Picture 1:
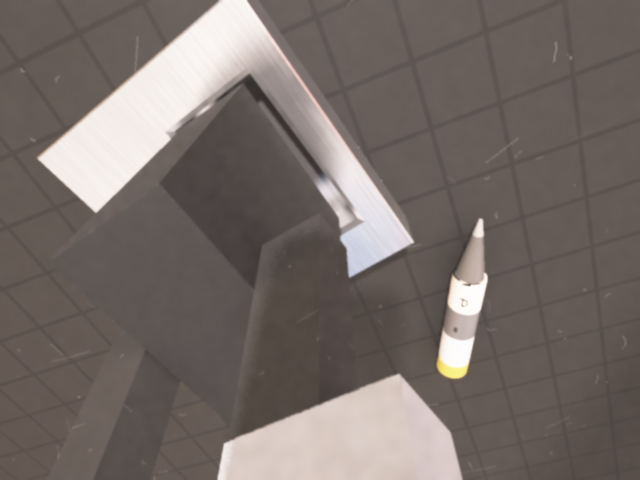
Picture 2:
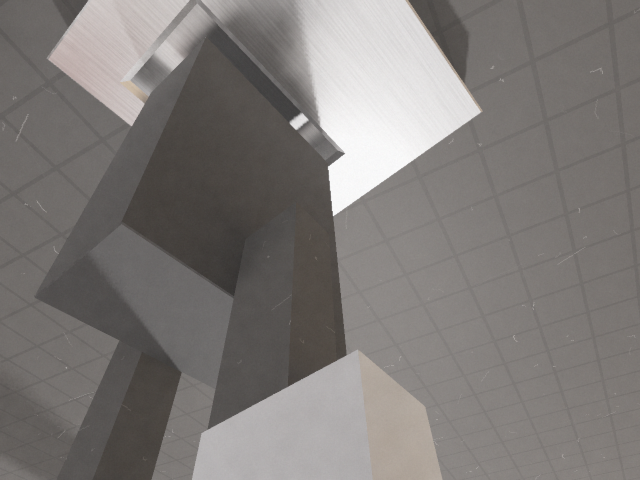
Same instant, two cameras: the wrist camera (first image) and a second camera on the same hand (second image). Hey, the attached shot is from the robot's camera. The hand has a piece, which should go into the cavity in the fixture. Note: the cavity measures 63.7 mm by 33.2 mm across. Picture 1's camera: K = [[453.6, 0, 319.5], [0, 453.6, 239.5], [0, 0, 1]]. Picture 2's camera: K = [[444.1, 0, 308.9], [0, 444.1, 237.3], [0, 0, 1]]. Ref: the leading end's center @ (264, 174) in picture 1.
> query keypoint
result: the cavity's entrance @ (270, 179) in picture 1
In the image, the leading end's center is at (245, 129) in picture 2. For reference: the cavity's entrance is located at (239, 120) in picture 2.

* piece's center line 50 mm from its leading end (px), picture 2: (227, 227)
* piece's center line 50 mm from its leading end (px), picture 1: (241, 247)
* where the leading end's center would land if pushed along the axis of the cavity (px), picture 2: (245, 126)
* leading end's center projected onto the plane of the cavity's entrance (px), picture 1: (265, 172)

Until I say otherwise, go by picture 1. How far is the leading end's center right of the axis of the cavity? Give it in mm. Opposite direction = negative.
-2

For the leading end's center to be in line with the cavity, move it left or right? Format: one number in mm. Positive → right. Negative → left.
2
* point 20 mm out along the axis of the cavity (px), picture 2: (232, 149)

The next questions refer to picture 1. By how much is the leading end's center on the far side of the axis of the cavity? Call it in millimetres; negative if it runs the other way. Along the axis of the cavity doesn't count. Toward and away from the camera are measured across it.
-2

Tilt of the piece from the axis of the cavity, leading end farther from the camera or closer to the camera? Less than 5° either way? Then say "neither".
neither

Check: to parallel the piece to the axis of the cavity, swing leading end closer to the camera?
yes
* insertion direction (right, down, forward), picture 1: [0.01, -0.52, 0.85]
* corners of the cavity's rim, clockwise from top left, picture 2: (196, 4), (338, 153), (271, 205), (128, 82)
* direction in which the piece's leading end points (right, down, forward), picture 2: [-0.02, -0.67, 0.74]
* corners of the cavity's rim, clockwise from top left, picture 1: (172, 133), (248, 74), (358, 220), (287, 262)

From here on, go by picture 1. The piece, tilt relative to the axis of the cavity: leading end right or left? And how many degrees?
right, 1°

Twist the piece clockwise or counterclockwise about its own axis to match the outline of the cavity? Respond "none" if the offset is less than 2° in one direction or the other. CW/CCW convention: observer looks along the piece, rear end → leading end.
none
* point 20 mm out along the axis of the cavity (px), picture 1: (263, 204)
